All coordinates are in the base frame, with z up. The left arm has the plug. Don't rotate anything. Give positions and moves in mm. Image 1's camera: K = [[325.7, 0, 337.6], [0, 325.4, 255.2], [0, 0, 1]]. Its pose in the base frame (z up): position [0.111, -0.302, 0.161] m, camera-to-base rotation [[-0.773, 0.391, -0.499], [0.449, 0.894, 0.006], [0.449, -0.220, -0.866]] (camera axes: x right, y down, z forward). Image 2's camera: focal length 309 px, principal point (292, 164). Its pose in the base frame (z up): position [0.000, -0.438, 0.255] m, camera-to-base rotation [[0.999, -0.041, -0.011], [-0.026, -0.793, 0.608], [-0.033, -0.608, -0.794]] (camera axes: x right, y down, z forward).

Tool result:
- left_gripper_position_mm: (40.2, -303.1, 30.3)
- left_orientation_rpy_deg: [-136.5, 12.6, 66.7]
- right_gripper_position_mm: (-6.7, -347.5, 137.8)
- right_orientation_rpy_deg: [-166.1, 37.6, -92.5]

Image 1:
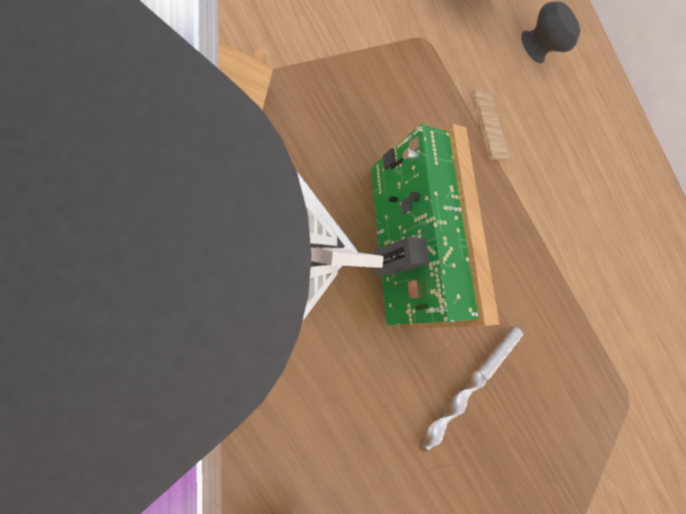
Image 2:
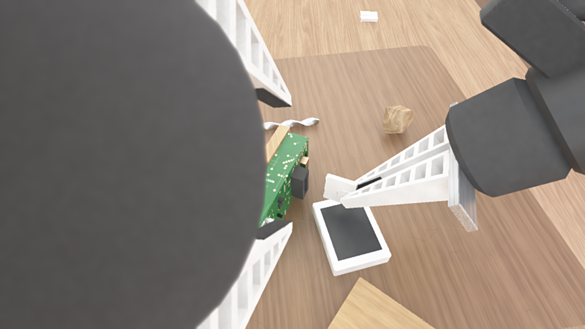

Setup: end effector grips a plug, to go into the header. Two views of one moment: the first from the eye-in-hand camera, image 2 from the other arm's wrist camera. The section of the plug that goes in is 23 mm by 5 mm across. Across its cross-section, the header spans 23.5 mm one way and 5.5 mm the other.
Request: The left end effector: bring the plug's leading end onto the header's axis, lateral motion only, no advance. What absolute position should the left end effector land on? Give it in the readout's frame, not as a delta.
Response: (38.9, -305.8, 24.9)
